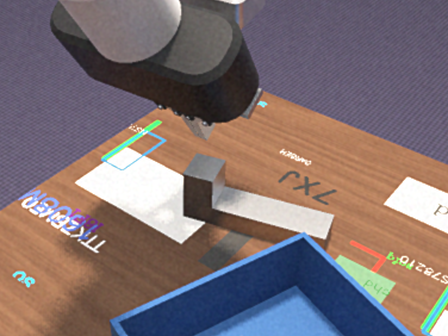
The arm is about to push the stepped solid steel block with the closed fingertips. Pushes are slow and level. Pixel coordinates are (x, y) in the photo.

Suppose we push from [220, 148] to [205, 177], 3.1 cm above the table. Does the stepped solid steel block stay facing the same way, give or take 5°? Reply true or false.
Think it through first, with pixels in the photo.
In the photo, it goes mostly down.
The center of mass is at [243, 206]. Projected to the push's height, it's at [244, 190].
The push's line passes left of the center of mass.
Pushing down, left of the center of mass, turns it counterclockwise.
Answer: false
